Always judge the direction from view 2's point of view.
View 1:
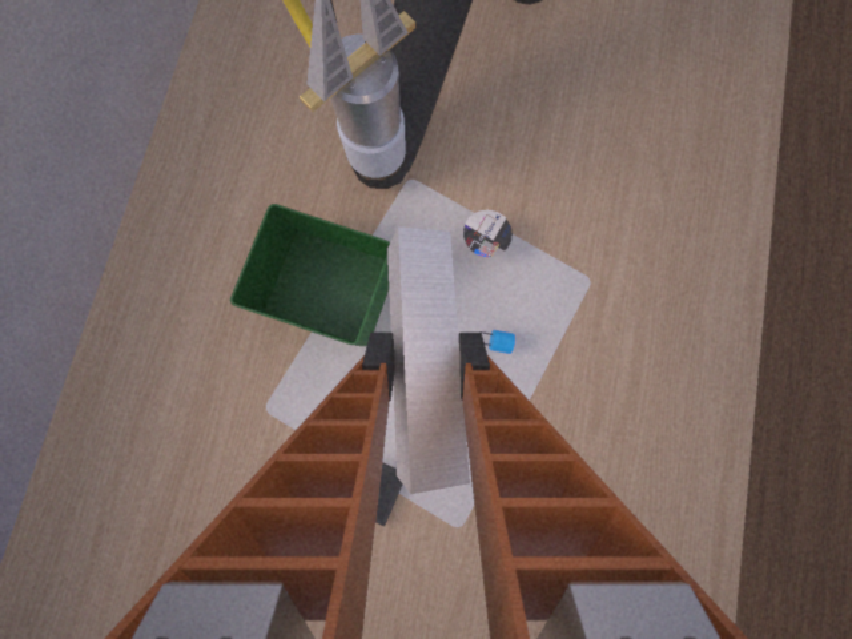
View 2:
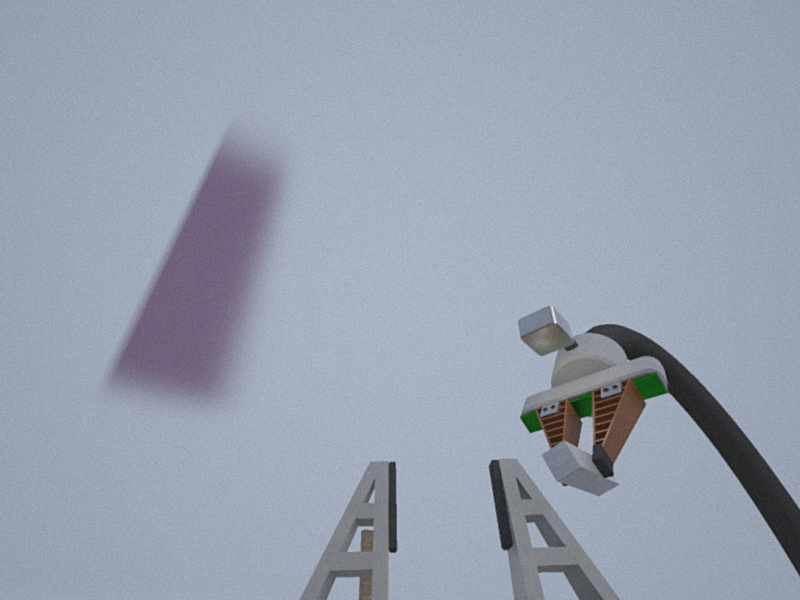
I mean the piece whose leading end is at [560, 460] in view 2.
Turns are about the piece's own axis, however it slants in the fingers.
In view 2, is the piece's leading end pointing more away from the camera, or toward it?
Toward
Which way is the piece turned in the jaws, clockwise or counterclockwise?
Counterclockwise
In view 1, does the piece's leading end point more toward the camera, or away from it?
Away
